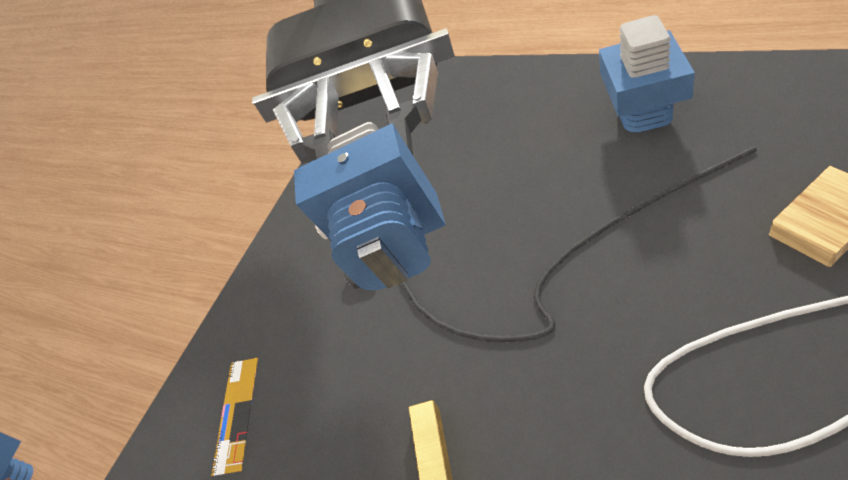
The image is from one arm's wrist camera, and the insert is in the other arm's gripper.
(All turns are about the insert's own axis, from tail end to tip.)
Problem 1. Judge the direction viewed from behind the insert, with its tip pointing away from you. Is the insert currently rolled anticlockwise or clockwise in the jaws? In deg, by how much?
7.3 degrees clockwise
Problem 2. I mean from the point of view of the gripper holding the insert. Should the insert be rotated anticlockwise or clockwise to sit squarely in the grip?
anticlockwise
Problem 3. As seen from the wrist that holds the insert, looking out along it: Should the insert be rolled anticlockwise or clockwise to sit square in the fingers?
anticlockwise
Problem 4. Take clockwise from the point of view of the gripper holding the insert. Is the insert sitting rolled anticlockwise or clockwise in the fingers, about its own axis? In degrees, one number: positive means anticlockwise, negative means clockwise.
-7.3
